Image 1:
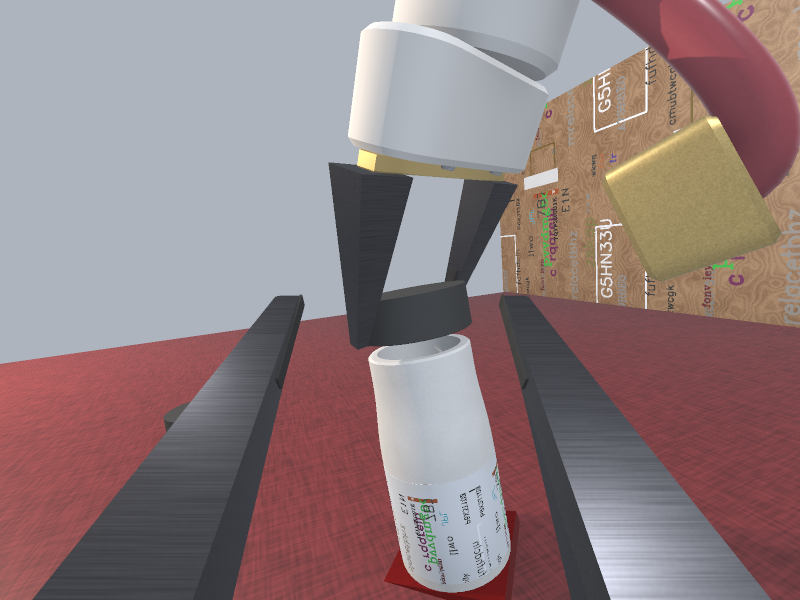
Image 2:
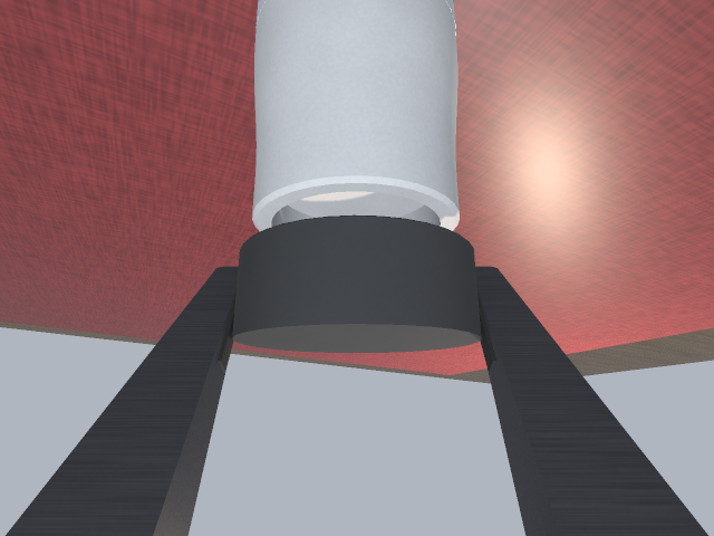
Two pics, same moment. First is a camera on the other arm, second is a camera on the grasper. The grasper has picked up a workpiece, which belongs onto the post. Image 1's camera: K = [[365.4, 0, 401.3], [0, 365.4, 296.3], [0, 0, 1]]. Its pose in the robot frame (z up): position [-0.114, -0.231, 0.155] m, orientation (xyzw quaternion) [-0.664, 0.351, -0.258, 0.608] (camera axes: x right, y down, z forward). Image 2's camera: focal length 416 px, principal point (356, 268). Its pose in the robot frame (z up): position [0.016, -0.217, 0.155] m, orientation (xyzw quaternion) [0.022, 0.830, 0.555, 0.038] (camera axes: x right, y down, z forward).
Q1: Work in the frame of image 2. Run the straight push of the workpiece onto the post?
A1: Yes. It's lined up and straight, so slide it straight on.
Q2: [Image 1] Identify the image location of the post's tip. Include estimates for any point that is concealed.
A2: (418, 346)
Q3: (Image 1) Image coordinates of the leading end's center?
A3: (415, 330)
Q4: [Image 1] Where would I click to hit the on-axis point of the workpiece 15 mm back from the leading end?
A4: (410, 300)
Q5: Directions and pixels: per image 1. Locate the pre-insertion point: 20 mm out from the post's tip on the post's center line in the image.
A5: (411, 306)
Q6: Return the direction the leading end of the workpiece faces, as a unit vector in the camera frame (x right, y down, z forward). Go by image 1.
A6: [0.18, 0.98, 0.08]
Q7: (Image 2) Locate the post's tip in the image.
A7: (356, 229)
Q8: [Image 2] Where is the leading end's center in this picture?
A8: (356, 260)
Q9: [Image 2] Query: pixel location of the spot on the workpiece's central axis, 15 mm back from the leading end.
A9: (356, 322)
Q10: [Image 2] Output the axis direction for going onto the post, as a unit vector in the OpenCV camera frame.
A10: [0.00, -0.96, 0.28]
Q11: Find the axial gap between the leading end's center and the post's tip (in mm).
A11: 8 mm
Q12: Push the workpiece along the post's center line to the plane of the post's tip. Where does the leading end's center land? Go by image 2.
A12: (356, 229)
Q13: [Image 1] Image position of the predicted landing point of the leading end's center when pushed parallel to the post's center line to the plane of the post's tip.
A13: (418, 346)
